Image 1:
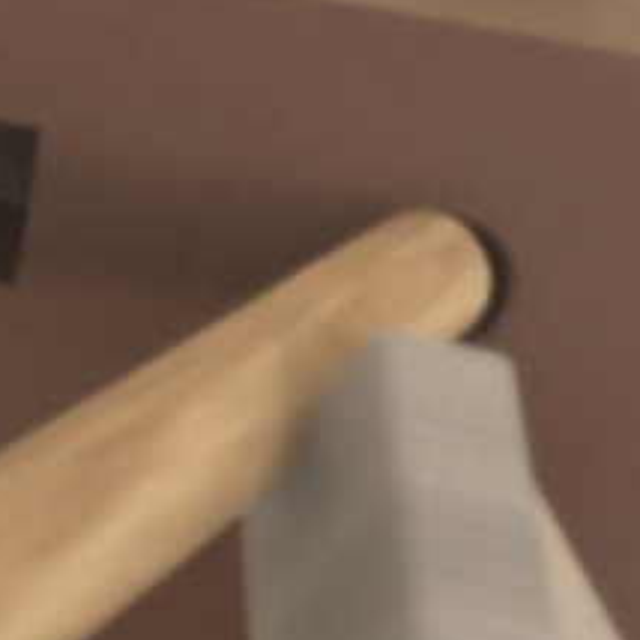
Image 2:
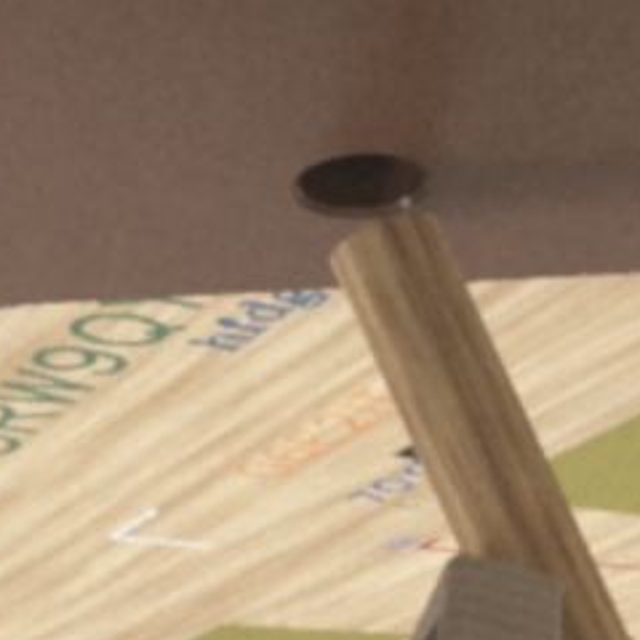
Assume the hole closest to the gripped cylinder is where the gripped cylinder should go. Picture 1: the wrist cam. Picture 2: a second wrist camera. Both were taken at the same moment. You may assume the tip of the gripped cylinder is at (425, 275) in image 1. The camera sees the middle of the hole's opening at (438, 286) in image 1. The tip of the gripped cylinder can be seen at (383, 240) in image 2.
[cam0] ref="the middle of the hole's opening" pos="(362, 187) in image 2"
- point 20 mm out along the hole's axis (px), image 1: (447, 428)
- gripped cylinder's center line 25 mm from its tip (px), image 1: (268, 385)
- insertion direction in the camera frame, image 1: [0.10, -0.20, 0.98]
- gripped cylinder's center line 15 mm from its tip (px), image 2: (479, 450)
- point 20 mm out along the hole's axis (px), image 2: (387, 487)
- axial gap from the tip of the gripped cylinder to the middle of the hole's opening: 3.0 mm
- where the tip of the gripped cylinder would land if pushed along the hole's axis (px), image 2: (379, 198)
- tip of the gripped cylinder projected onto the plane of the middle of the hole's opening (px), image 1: (424, 257)
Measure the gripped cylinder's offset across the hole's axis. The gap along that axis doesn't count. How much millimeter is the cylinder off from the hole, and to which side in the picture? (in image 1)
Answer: 0.7 mm to the left
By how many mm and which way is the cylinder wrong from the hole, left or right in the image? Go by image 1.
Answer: 0.7 mm left
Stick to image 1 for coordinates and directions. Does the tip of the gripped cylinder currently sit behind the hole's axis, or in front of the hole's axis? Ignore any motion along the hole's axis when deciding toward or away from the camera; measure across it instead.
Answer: in front
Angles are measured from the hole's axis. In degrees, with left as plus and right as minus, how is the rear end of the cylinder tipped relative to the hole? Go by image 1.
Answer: +17°
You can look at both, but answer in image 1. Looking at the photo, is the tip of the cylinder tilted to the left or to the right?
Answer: To the right.
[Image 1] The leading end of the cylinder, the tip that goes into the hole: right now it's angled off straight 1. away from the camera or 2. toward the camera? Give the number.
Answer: 1
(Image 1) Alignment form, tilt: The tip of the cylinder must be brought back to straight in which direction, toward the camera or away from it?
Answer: The tip must be brought back 8° toward the camera.
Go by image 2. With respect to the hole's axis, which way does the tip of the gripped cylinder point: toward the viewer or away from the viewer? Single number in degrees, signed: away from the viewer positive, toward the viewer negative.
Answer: -5
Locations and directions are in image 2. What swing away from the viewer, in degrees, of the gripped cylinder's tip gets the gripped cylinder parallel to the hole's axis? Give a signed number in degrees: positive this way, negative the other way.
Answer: +5
